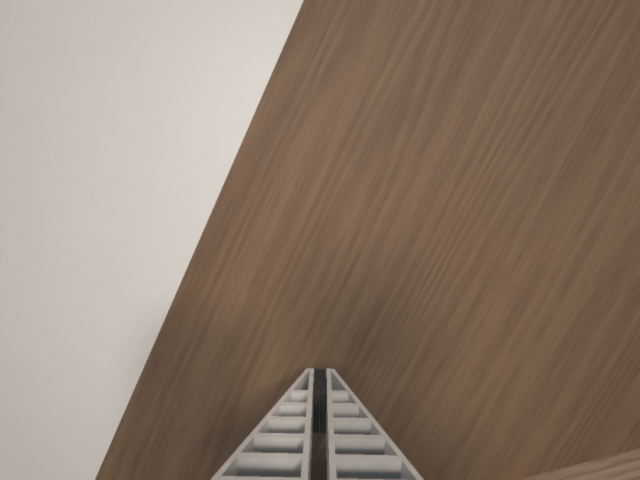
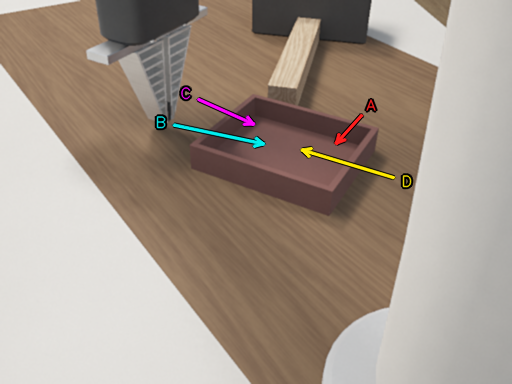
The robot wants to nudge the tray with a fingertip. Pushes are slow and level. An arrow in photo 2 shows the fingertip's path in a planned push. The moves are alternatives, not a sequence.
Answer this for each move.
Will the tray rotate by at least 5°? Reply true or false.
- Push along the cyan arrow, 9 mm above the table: false
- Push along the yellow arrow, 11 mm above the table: false
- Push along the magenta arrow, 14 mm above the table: false
